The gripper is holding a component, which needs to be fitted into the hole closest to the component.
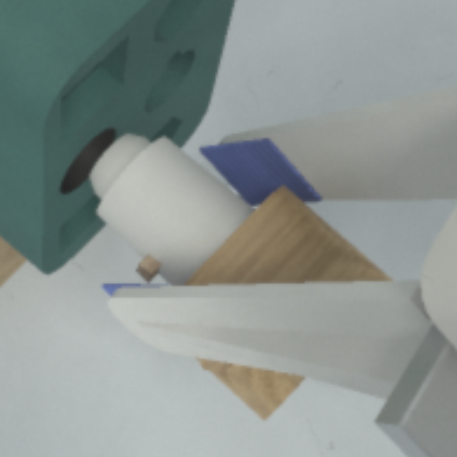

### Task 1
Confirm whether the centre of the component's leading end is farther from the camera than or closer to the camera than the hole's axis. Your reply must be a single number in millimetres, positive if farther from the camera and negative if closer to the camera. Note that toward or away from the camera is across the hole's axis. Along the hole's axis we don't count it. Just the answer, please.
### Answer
-1
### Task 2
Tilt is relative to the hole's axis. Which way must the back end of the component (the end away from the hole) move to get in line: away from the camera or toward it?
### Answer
Toward it
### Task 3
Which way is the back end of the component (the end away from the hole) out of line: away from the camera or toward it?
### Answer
Away from the camera
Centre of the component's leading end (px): x=110, y=156
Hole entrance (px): x=88, y=161
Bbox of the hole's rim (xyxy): [60, 127, 116, 194]
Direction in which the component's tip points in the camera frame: [-0.73, -0.67, 0.17]
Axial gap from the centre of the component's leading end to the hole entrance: 4 mm
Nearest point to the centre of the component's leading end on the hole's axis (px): x=99, y=170
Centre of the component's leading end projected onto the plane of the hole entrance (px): x=98, y=147
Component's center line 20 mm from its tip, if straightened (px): x=176, y=211
